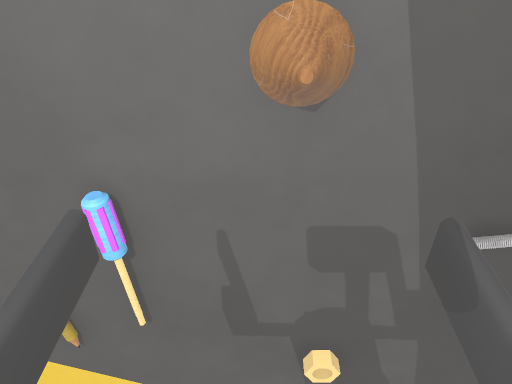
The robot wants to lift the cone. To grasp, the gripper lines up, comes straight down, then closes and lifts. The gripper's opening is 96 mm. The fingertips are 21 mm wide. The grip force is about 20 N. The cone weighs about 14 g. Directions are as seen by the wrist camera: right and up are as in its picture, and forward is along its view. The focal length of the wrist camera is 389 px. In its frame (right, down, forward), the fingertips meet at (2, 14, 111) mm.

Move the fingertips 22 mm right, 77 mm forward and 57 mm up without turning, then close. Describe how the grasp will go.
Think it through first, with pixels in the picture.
Open fingertips: (205, 101) and (404, 104)
Their height above the table: 13 mm
Way in: clear.
The fingers overlap it by 11 mm from their tips.
They meet a corner or a slope.
That's too steep for friction to hold.
Answer: It slips out of the fingers as they lift.

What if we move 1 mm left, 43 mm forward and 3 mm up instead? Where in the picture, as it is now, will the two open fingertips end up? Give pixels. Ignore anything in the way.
(136, 216) and (378, 221)

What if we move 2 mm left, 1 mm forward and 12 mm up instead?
(87, 194) and (420, 201)

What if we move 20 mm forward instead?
(118, 229) and (404, 236)

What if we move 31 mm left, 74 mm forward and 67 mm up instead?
(93, 78) and (294, 81)
